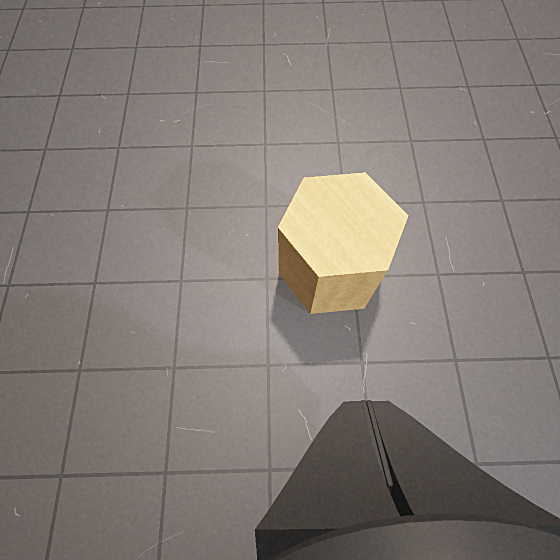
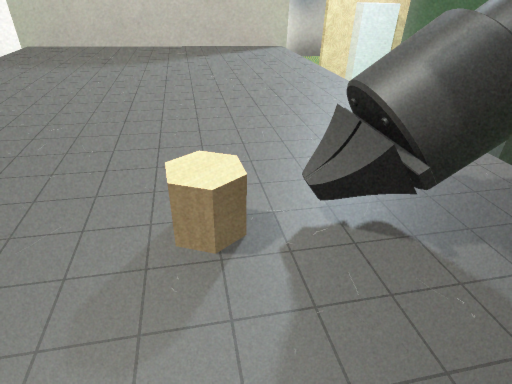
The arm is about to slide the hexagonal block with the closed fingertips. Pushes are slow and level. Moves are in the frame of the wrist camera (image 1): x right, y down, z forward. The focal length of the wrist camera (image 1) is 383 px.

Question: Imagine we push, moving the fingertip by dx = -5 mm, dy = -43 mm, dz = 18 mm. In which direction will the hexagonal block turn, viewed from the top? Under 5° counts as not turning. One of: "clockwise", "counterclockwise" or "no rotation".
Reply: no rotation
